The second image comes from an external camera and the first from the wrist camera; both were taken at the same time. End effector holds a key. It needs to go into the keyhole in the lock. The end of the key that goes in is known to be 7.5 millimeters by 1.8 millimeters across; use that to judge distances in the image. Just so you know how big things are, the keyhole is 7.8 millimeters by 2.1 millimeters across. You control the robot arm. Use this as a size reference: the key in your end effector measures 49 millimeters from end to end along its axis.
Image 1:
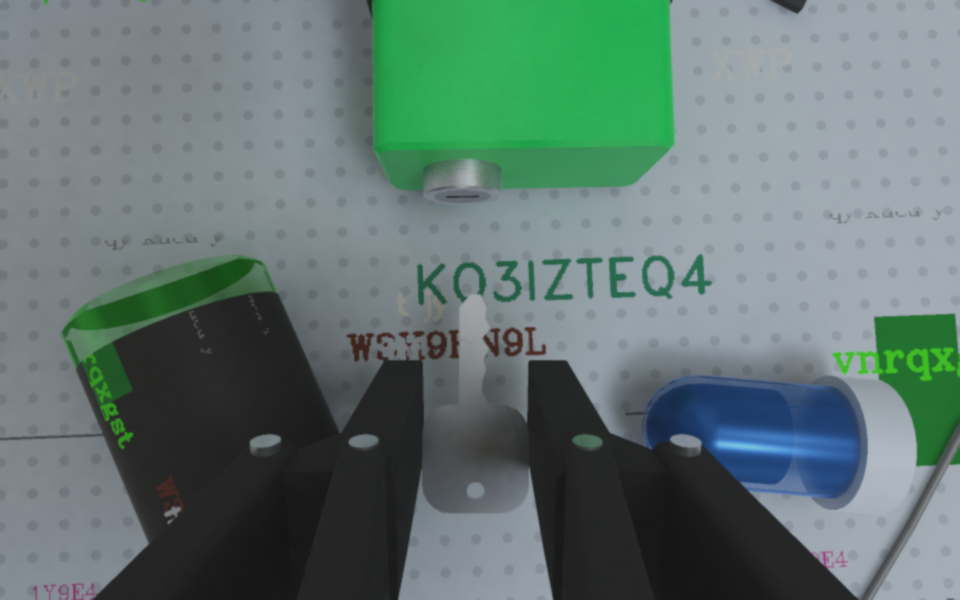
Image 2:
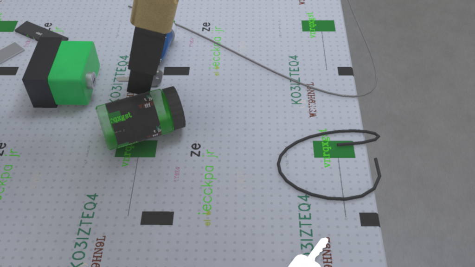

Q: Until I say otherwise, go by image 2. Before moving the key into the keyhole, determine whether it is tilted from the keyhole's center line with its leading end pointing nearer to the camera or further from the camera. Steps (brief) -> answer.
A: If it were straight, the key would be seen about 76° from end-on
It's seen about 73° from end-on
Its back end leans 76 - 73 = 3° nearer to the camera, so its leading end points further from the camera
Final answer: further

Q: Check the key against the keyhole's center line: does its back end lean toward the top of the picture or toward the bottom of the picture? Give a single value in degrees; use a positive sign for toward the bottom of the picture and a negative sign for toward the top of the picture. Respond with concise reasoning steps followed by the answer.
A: Leading end at (116,78)
30 mm back along its center line: (144,78)
If it were straight, that would be at (144,79)
The difference has a component of 0.6 px toward the top of the picture
At about 0.95 px/mm, that's 0.6 / 0.95 = 0.6 mm
Its back end leans asin(0.6 / 30) = 1° that way, so its leading end points toward the bottom of the picture
Final answer: -1

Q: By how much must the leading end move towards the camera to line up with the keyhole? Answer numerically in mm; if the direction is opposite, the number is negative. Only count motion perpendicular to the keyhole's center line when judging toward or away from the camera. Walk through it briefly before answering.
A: Image 2: leading end at (116,78), keyhole at (94,80)
Image 1: leading end at (475,295), keyhole at (462,196)
Let g be the gap along the axis, d the offset away from image 2's camera, and s the offset downward in image 2
s ≈ -2.1 mm
In image 2 it looks 23.0 mm out along the axis: 0.96 g + 0.28 d = 23.0
In image 1 it looks 2.6 mm across the axis (right is positive): 0.73 d - 0.68 s = 2.6
Solving: g = 23.5 mm, d = 1.6 mm
Final answer: 1.6

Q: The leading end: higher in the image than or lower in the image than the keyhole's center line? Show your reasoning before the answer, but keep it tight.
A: Leading end at (116,78), keyhole at (94,80)
Gap along the axis ≈ 23.4 mm
Pushed straight in, it lands at (94,78)
Its miss has a component of 1.9 px toward the top of the picture
Scale that way ≈ 0.95 px/mm
Offset = 1.9 / 0.95 = 2.0 mm
Final answer: higher
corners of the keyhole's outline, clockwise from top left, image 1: (446,195), (479,195), (479,197), (446,197)
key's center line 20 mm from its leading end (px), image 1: (475,381)
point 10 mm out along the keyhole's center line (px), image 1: (463,238)
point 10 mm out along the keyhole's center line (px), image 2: (103,80)
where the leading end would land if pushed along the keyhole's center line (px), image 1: (473,196)
